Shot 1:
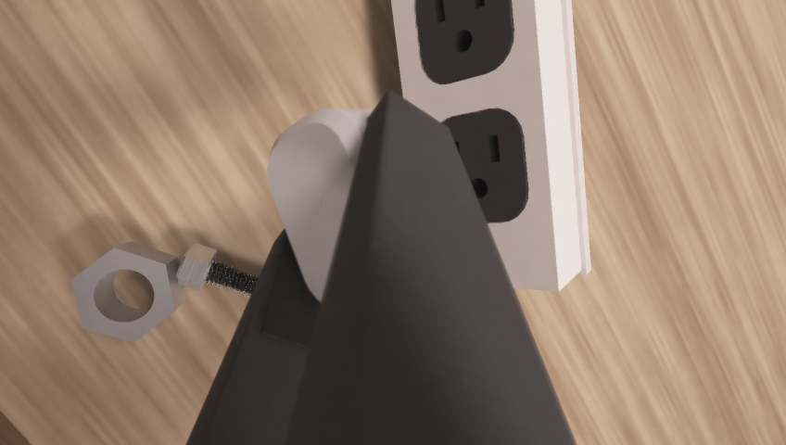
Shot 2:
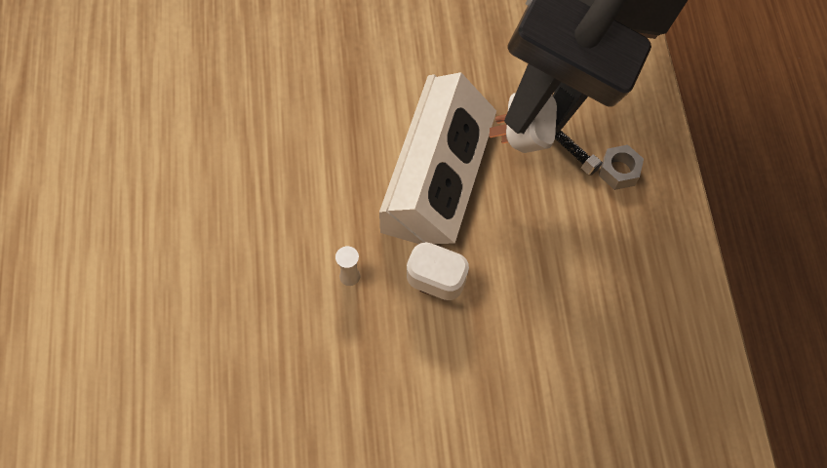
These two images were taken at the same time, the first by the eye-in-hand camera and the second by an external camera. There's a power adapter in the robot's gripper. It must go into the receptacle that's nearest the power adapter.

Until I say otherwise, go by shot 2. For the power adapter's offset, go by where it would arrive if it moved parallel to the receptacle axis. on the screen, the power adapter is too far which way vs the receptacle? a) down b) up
b

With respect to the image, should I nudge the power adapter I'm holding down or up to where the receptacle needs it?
down

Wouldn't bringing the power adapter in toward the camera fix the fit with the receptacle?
Yes

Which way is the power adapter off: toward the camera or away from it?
Away from the camera, 2 mm.

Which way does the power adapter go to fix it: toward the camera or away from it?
Toward the camera, 2 mm.

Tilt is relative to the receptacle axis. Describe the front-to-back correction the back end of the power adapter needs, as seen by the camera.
Leaning away from the camera

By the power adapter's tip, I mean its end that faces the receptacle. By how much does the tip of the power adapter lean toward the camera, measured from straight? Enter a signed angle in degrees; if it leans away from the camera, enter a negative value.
-2°

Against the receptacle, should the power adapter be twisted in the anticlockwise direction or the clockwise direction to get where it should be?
clockwise

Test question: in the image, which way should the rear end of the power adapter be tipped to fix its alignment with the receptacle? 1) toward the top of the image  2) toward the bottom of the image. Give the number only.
2

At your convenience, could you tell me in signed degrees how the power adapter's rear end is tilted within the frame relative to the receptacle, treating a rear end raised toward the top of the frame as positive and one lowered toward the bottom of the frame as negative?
+4°
